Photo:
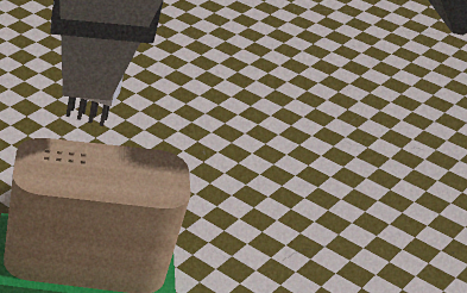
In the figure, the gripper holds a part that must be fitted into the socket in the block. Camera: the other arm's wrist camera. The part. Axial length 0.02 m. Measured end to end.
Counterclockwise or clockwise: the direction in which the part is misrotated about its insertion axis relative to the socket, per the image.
clockwise

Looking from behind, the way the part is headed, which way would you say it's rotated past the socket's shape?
Clockwise.

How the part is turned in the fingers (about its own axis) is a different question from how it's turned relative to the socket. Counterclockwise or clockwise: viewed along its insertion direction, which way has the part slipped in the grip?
It has slipped clockwise in the grip.

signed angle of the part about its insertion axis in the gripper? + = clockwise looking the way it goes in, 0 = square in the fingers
+17°

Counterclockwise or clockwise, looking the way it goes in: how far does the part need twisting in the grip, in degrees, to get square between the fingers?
counterclockwise, 17 degrees

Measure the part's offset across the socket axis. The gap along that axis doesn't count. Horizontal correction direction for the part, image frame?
left

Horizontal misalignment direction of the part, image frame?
right

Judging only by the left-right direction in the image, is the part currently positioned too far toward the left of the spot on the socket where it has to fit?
No

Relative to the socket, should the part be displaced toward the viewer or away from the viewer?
Toward the viewer

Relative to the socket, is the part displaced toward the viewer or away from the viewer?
Away from the viewer

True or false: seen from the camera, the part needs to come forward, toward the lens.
True
